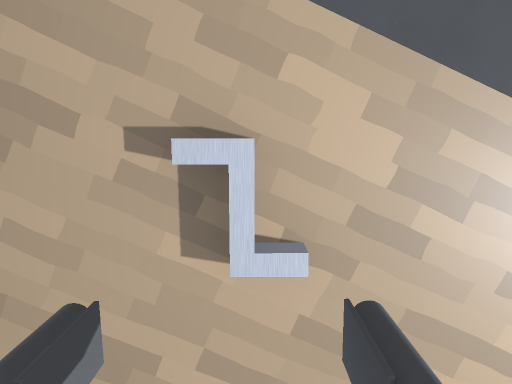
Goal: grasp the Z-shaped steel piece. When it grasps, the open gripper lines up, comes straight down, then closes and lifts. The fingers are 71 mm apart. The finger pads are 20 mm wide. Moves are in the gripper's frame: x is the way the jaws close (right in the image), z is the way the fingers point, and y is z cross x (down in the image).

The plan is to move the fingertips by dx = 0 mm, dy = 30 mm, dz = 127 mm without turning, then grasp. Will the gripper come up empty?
Yes
